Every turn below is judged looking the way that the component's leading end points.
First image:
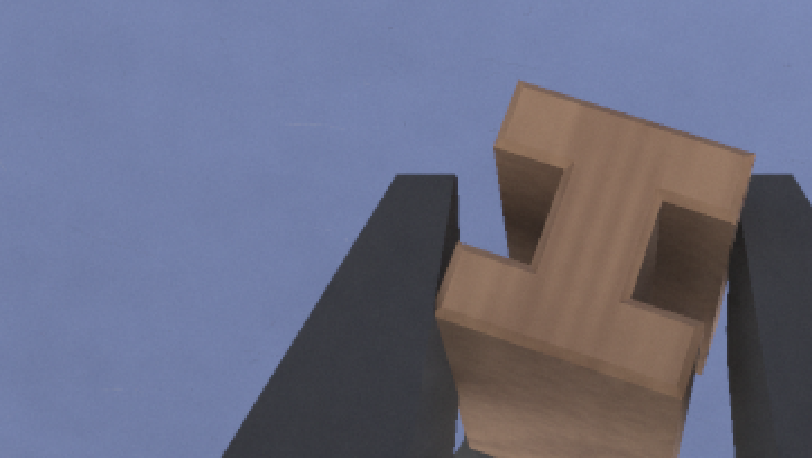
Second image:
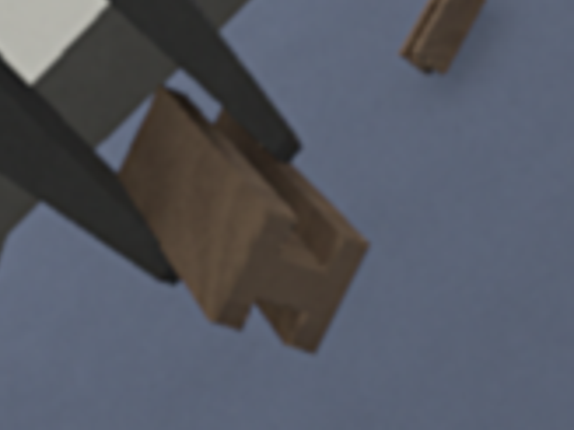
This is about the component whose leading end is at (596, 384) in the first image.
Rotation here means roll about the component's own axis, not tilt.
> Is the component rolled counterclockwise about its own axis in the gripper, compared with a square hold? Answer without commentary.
no
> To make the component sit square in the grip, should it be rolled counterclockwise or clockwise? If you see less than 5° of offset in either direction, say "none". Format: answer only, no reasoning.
counterclockwise
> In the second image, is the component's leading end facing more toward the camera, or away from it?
toward
